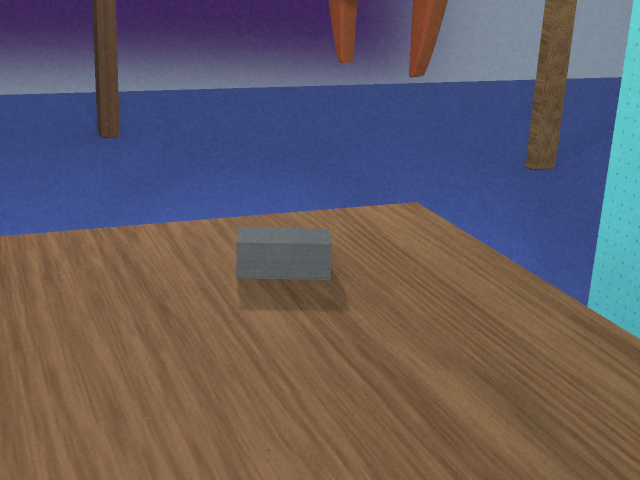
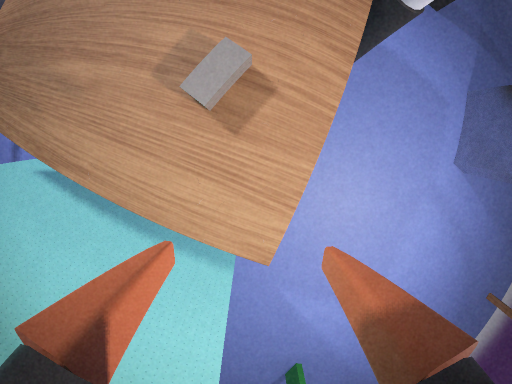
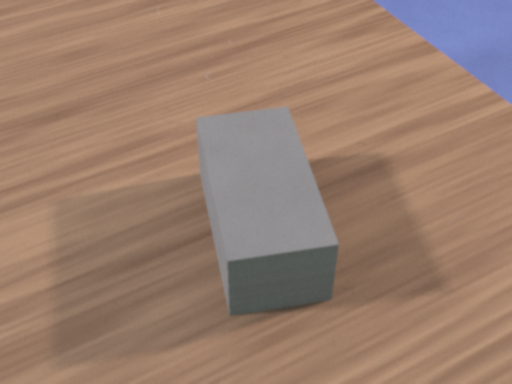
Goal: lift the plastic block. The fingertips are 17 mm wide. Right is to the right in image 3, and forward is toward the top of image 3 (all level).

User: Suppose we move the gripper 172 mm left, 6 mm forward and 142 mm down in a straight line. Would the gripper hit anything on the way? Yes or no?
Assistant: Yes
